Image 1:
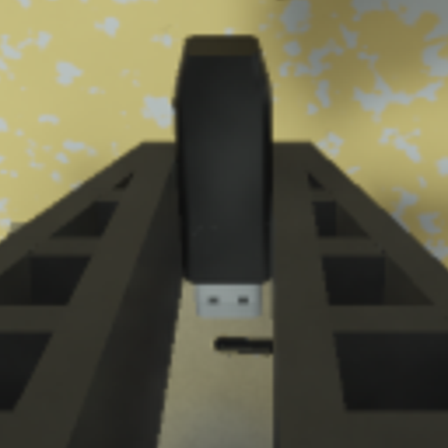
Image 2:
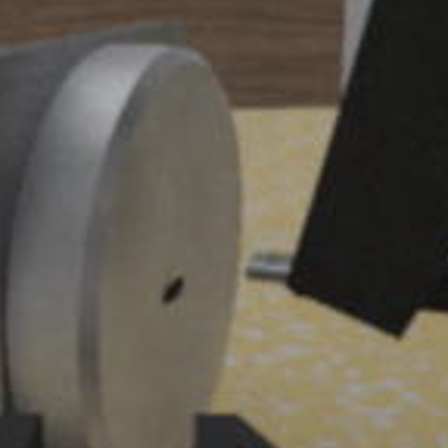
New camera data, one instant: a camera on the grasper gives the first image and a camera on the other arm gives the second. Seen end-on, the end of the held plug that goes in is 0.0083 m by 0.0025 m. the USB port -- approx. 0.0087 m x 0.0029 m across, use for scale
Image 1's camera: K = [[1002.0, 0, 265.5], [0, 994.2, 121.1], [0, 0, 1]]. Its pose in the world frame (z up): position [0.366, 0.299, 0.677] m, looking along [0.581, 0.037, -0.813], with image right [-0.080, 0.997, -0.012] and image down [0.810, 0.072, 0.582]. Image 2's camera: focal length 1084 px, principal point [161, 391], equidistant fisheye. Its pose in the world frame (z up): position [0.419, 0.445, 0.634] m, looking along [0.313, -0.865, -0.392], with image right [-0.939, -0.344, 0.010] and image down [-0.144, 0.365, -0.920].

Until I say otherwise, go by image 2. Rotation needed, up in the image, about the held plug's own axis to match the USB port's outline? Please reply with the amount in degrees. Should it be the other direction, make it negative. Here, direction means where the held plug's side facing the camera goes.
+0.7
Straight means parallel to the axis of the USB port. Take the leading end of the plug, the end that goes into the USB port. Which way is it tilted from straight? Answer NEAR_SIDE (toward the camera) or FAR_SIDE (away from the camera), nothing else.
NEAR_SIDE
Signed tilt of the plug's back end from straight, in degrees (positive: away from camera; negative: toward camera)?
+4.5°
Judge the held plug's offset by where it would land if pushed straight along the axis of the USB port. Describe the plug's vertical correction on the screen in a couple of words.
Move it down
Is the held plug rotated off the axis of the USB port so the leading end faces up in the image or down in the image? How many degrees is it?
Down, 1.1°
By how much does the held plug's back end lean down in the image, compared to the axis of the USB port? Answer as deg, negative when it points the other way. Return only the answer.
-1.1
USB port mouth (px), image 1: [245, 345]
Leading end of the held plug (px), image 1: [229, 311]
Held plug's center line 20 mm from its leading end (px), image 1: [225, 186]
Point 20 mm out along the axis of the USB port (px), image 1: [256, 235]
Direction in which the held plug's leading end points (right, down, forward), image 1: [0.00, 0.82, 0.58]
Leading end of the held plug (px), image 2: [250, 265]
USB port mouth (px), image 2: [173, 289]
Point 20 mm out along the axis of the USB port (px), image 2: [308, 306]
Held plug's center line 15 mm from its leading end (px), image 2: [354, 276]
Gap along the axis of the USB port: 10.6 mm
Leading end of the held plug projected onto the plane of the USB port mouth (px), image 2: [179, 257]
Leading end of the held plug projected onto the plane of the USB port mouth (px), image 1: [224, 368]
